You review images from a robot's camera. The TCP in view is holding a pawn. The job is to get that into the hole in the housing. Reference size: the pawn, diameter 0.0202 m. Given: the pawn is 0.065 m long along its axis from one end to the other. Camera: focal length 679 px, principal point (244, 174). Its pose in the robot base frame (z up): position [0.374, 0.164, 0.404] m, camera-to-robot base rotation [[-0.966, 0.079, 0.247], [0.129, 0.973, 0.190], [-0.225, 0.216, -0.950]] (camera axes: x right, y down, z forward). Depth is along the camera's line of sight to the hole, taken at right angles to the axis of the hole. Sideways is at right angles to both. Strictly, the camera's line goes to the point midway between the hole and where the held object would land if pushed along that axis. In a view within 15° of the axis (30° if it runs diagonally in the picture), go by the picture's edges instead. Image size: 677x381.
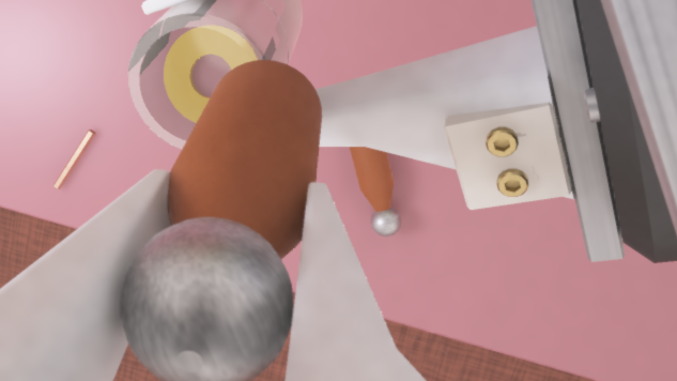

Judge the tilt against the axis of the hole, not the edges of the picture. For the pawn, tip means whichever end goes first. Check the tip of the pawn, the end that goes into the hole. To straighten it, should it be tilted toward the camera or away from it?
Toward the camera

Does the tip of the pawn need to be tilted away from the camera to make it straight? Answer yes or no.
no

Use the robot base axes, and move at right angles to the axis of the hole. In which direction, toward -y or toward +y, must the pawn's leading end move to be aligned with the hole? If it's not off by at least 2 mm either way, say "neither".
-y

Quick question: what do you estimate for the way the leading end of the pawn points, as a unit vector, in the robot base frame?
[0.06, -0.23, -0.97]

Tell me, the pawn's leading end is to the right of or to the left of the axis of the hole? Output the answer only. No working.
right

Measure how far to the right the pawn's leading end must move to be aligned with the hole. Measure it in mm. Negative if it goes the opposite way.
-13

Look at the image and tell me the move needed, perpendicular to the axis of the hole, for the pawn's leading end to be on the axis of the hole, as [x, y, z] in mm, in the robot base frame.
[12.2, -4.8, 1.4]

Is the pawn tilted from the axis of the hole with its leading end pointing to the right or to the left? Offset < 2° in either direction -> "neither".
neither
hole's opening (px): (199, 88)
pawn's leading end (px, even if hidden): (265, 113)
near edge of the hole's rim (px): (224, 34)
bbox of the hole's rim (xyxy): [139, 27, 261, 144]
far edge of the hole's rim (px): (176, 136)
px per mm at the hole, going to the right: 5.5
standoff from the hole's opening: 3 mm
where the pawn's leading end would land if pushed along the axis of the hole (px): (268, 106)
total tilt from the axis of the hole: 4°
